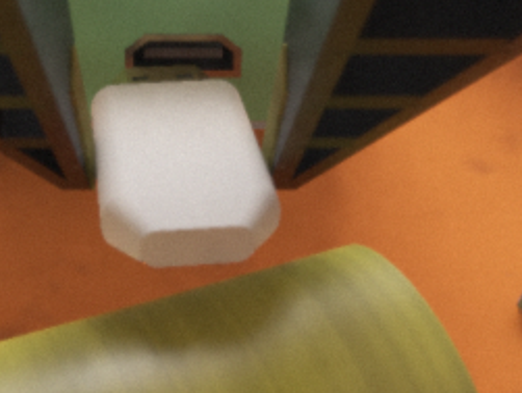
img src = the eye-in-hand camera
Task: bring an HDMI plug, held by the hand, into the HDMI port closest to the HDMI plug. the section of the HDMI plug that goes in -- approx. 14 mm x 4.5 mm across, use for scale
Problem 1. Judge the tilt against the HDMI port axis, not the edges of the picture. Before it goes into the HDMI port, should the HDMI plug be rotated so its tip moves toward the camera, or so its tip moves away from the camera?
It should be rotated so its tip moves toward the camera.
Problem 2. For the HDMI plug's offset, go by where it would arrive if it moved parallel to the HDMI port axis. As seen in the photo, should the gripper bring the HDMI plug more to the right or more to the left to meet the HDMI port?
It should bring it more to the right.
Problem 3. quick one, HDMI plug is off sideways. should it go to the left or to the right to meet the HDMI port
to the right
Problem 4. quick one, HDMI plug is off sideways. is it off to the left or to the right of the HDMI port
to the left
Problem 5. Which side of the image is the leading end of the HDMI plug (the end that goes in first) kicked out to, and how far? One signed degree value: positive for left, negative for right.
6°
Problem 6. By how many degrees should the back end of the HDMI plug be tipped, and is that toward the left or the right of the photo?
6°, toward the left.
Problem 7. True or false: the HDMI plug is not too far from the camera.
False
